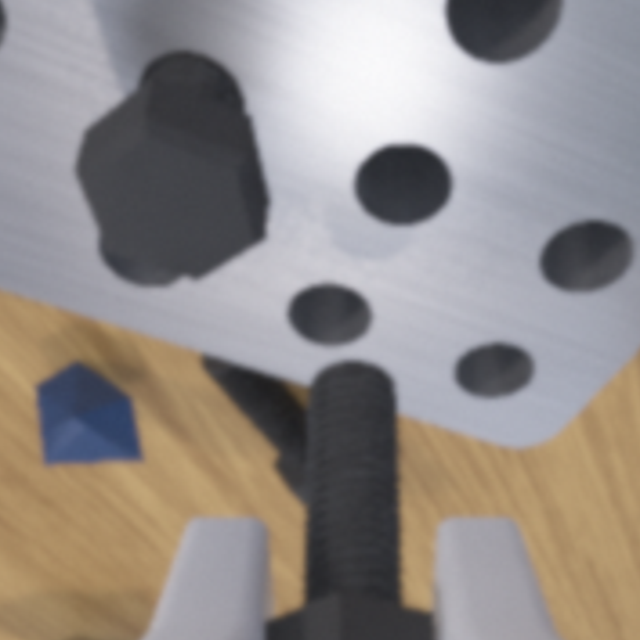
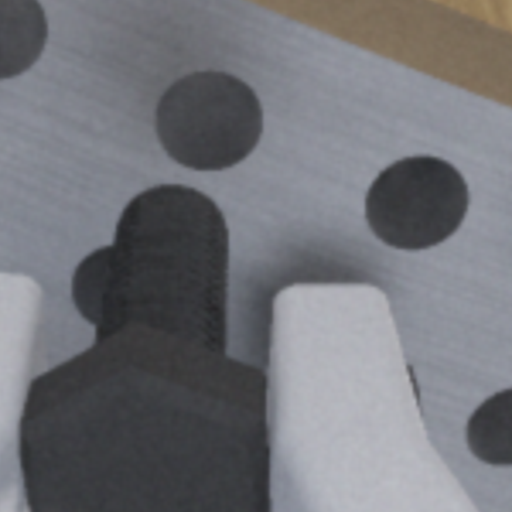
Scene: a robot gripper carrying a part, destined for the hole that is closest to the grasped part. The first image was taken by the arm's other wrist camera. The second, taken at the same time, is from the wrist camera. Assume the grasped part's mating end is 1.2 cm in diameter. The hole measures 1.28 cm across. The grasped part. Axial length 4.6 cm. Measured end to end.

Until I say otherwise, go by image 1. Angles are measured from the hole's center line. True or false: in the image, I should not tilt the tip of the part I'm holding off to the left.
True

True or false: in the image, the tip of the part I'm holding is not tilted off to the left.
False

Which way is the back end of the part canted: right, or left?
It's canted right.

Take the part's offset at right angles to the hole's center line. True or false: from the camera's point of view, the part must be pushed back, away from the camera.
True

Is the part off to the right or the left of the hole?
It's off to the right.

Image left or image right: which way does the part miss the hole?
Image right
